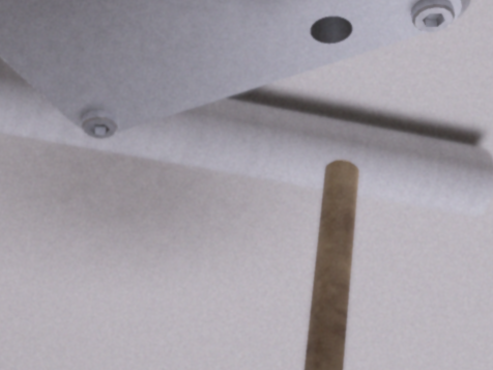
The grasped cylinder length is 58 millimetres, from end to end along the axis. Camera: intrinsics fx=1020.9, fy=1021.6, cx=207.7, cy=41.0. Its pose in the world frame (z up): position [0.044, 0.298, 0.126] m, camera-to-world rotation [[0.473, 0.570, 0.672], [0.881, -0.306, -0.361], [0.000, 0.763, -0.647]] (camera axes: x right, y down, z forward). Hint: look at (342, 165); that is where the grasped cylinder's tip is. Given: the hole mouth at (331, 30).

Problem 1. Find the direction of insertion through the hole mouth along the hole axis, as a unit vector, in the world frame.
[0.00, 0.00, -1.00]
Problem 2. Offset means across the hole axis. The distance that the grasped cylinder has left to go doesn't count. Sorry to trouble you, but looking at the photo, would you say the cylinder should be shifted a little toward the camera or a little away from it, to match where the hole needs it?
toward
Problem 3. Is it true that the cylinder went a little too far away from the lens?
Yes
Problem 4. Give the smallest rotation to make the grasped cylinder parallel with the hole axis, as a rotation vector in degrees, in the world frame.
[-9, 3, 0]
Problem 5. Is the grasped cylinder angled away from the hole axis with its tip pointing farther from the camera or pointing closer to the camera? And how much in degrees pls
closer, 0.4°
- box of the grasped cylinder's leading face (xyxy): [331, 159, 354, 171]
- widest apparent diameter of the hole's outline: 43 px
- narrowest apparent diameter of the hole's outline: 28 px
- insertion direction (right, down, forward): [0.00, -0.76, 0.65]
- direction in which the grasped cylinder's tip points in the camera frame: [0.16, -0.77, 0.61]
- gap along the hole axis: 21.2 mm
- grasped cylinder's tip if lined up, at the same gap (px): (344, 161)
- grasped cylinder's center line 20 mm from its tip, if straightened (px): (358, 319)
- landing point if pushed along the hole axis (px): (329, 33)
